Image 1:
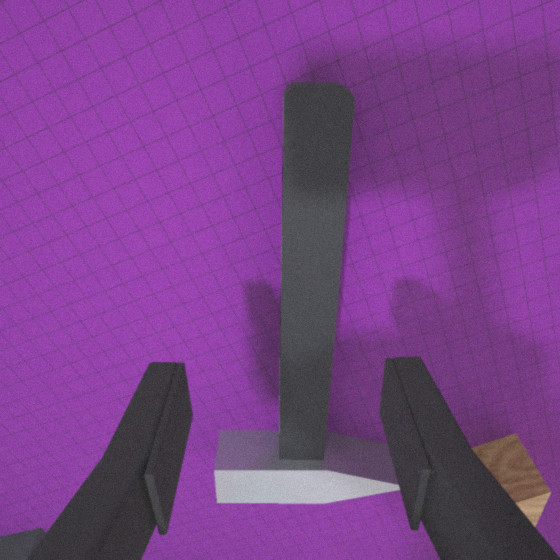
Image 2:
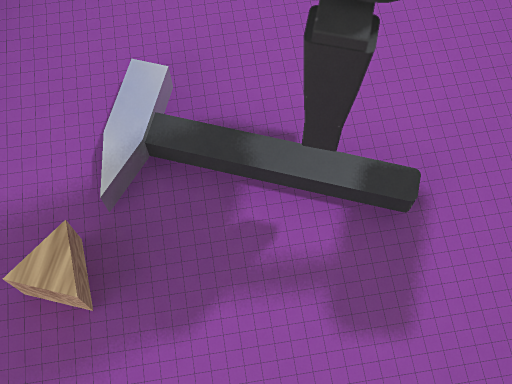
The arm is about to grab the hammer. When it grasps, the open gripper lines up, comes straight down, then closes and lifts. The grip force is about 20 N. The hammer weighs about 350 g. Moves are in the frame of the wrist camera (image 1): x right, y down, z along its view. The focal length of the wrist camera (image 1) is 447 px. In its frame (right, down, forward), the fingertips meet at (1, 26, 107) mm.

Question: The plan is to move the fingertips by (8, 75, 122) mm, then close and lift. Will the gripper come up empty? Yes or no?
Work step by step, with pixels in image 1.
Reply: Open fingertips: (253, 477) and (343, 475)
Their height above the table: 8 mm
Way in: a finger hits the hammer at (348, 498).
Answer: Yes

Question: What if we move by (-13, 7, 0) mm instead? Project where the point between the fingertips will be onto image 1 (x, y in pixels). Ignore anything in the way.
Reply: (231, 417)
